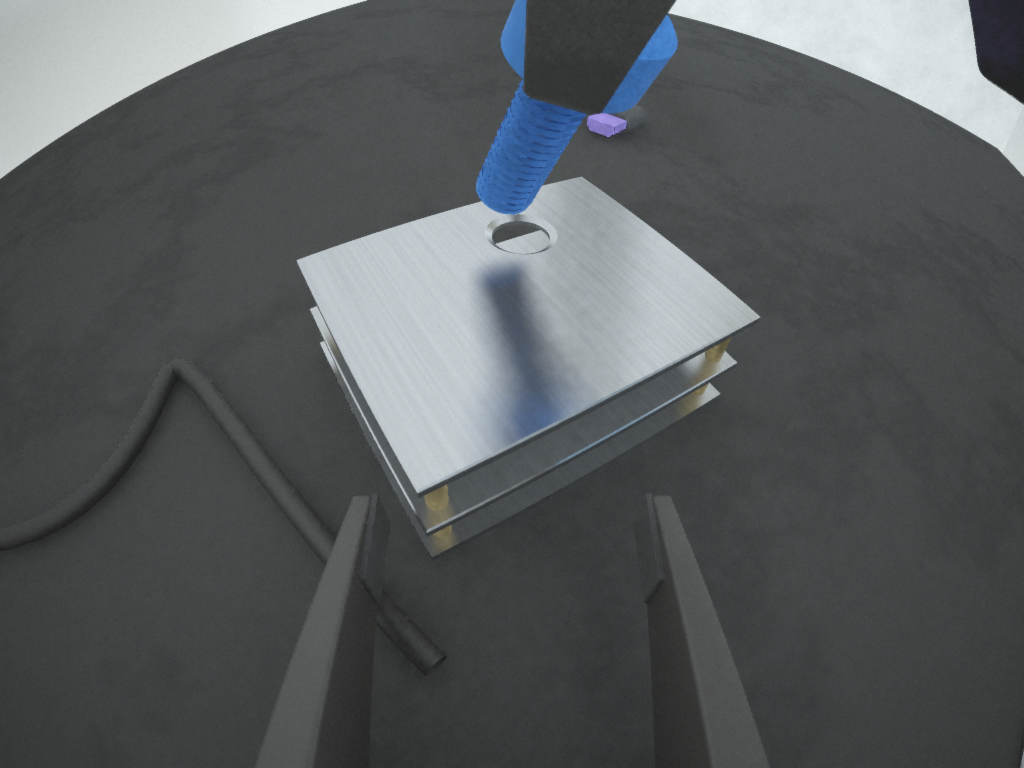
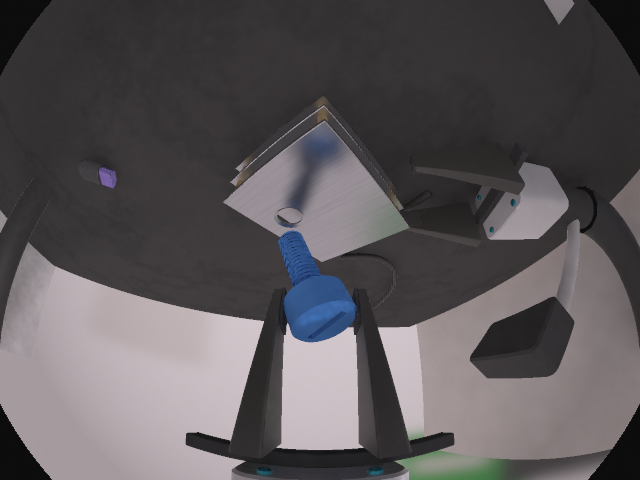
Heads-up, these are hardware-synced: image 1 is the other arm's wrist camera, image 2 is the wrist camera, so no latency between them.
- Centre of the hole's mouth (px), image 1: [521, 233]
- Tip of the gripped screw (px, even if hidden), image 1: [503, 191]
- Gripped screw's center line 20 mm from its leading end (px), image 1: [528, 143]
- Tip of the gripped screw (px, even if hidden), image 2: [290, 240]
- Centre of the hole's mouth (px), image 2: [289, 218]
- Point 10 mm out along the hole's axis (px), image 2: [288, 230]
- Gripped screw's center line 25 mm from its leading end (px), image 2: [301, 267]
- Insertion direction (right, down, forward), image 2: [0.00, -0.83, 0.55]
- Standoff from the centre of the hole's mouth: 13 mm
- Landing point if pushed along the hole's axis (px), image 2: [292, 223]
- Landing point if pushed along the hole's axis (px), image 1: [501, 233]
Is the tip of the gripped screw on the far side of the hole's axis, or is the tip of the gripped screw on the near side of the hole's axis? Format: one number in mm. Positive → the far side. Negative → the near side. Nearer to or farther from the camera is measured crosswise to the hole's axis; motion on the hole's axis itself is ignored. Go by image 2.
5
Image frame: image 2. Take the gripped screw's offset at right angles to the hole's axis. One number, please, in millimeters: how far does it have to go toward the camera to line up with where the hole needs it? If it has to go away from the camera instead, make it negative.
+5 mm
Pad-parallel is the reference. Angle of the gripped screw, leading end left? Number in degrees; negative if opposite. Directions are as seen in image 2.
19
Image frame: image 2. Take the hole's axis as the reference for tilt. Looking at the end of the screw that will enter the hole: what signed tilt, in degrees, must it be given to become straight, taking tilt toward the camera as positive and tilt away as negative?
21°
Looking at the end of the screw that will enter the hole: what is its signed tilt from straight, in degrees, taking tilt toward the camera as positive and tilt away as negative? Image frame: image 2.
-21°
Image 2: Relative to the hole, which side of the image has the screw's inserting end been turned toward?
Left
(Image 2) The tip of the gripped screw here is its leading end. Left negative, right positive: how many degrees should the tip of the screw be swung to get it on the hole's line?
16°
